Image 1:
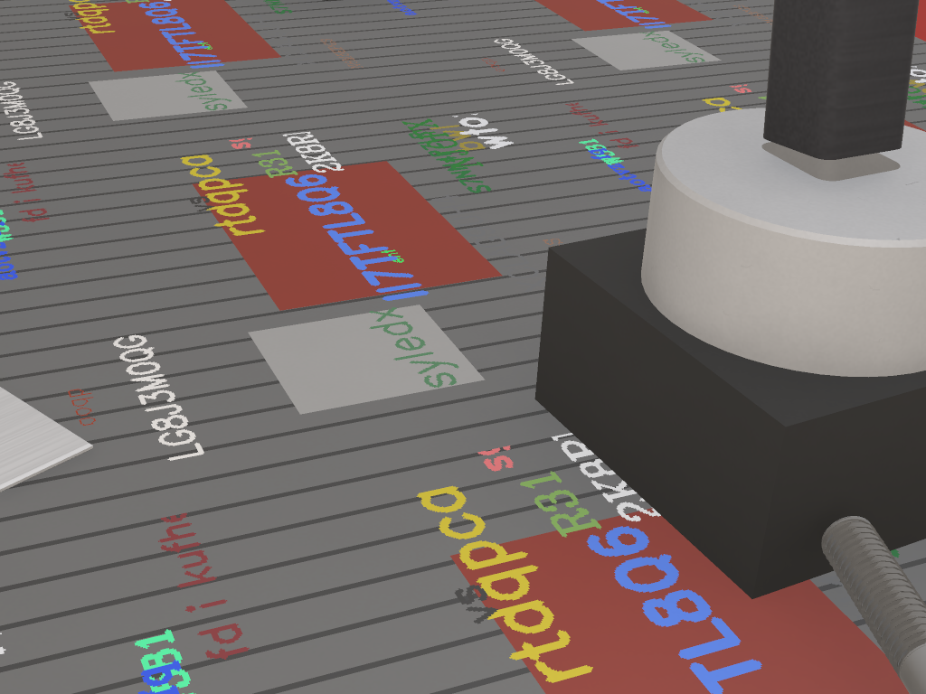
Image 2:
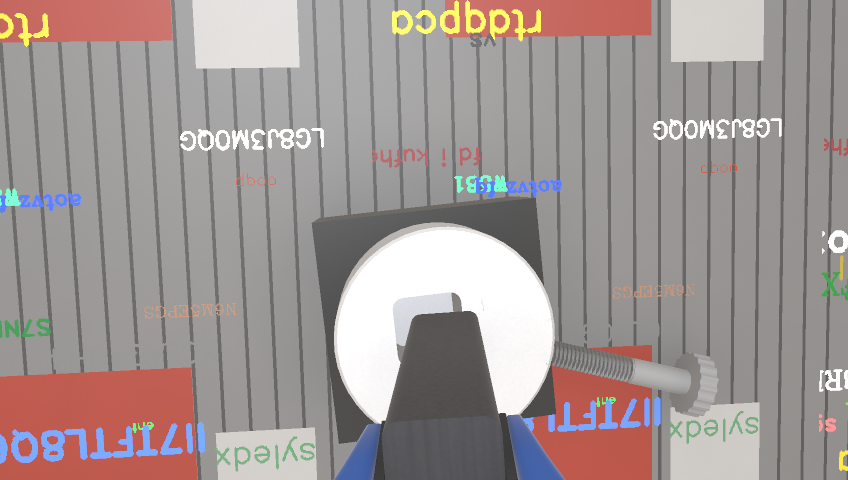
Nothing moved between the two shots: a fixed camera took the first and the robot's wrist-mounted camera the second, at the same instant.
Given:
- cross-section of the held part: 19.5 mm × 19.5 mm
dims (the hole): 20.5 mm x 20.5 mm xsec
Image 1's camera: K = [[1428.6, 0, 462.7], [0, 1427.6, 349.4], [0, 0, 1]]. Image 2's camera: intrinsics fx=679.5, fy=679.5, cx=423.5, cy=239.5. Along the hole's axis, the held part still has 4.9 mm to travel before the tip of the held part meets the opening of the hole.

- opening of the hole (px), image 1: (830, 156)
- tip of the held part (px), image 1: (831, 141)
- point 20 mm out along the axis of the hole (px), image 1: (849, 55)
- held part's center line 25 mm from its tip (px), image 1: (845, 6)
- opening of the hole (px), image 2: (429, 329)
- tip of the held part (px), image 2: (446, 345)
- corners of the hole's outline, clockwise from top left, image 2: (391, 299), (460, 290), (467, 358), (399, 367)
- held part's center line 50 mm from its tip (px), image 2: (445, 401)
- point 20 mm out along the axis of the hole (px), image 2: (436, 344)
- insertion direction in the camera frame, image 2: [-0.08, -0.08, 0.99]
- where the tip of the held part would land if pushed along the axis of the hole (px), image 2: (444, 341)
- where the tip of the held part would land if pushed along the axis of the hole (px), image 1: (826, 166)

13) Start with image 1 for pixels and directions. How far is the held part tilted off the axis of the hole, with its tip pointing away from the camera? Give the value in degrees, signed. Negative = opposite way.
-4.8

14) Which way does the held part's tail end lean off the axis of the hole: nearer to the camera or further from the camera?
further

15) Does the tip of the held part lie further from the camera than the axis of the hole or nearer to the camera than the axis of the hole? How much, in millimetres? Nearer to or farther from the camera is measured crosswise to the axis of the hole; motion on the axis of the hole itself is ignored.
nearer, 5.9 mm

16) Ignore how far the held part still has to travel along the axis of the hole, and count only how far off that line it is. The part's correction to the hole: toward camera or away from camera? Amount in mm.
Away from camera, 5.9 mm.

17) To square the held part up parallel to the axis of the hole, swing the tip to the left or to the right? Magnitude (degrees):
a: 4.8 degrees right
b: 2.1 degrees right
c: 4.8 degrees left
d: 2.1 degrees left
c

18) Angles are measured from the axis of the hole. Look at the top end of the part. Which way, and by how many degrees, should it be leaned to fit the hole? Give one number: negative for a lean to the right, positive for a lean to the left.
-4.8°
